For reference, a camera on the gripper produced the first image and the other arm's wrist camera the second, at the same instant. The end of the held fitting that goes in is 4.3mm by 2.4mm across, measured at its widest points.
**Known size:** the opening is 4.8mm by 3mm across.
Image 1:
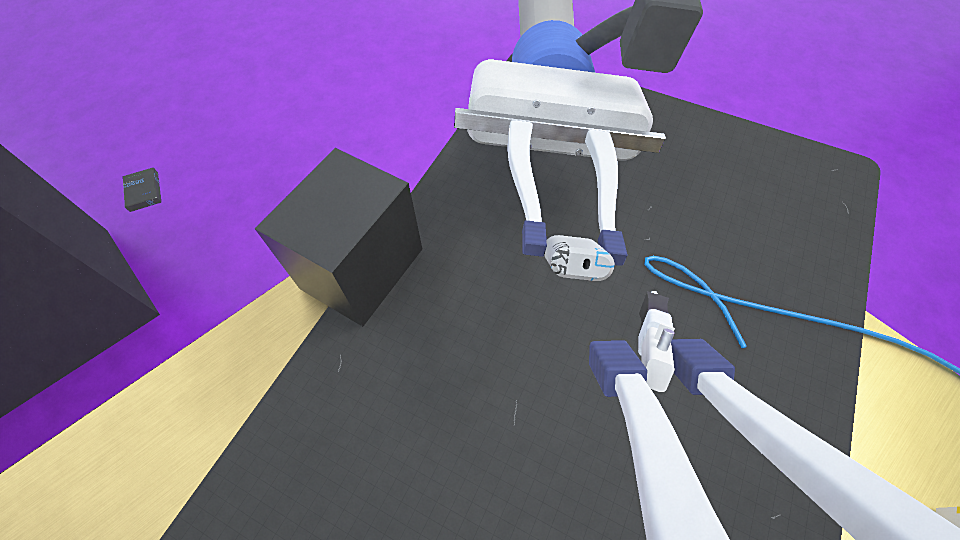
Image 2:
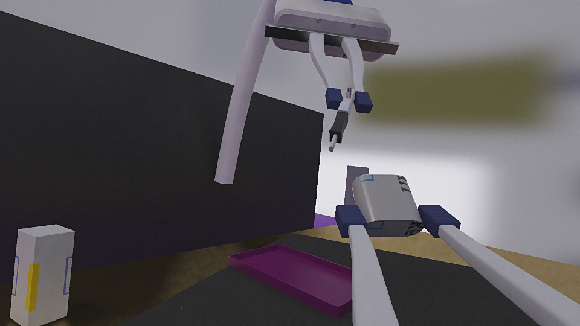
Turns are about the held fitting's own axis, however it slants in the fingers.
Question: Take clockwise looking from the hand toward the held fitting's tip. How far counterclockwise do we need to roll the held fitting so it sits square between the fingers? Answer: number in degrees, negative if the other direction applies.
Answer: 15.1
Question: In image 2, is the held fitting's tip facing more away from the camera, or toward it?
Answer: Toward
